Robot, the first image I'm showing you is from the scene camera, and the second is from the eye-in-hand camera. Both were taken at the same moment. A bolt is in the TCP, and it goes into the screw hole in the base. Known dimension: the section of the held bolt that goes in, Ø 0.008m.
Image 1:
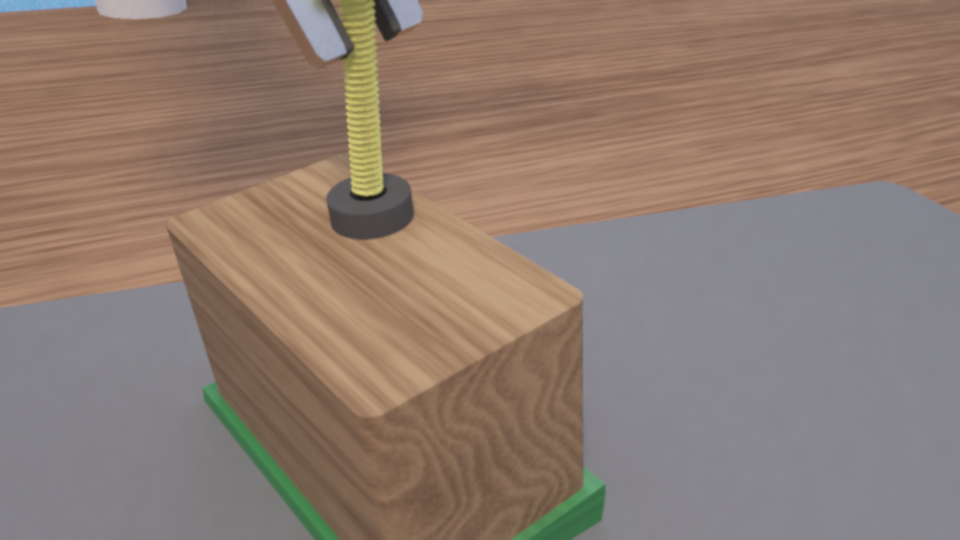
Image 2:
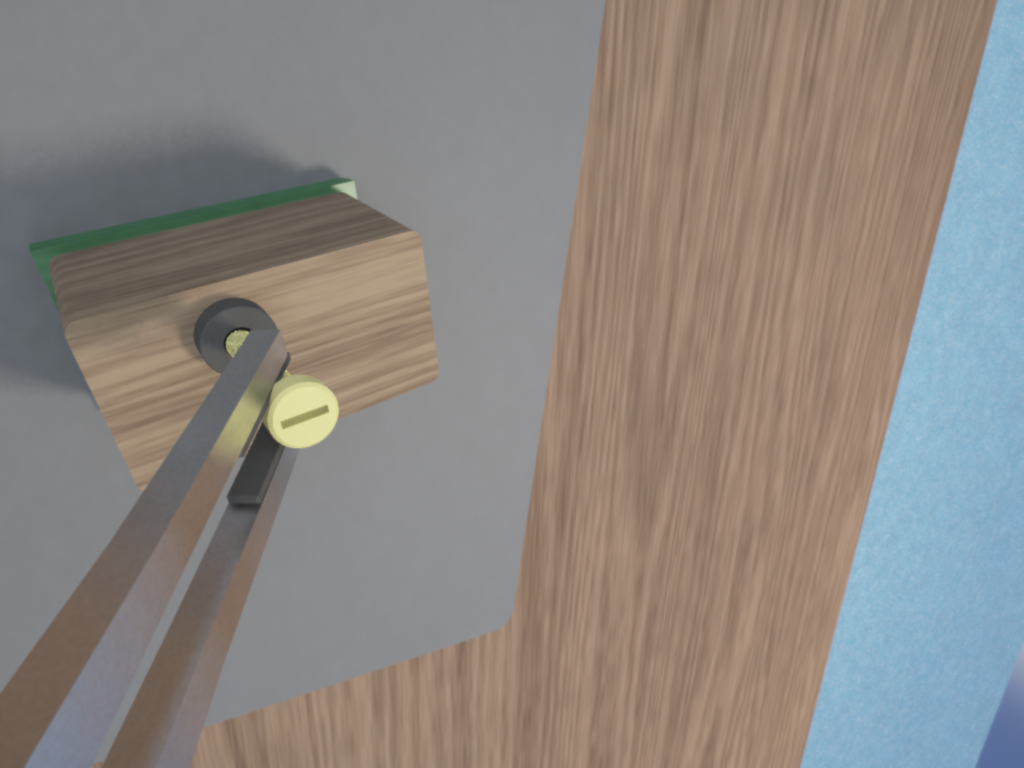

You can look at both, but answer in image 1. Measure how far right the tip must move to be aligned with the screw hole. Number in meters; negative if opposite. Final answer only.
+0.0001
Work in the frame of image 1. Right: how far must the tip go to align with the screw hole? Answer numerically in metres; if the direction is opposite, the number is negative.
+0.0001
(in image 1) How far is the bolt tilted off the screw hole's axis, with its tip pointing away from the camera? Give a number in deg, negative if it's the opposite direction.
-2
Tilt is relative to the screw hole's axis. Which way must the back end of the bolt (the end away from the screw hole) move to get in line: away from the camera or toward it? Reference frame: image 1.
Toward it
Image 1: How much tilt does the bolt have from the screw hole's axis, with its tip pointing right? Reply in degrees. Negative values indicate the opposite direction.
-5
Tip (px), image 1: (367, 189)
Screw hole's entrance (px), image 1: (368, 191)
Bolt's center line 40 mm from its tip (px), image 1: (358, 26)
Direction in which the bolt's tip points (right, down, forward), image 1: [-0.02, 0.86, 0.51]
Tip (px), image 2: (240, 343)
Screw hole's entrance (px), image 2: (241, 342)
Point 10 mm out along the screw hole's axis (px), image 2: (251, 357)
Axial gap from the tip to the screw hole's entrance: 0.0005 m
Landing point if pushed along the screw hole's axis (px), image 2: (239, 343)
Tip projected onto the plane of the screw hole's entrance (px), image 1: (367, 191)
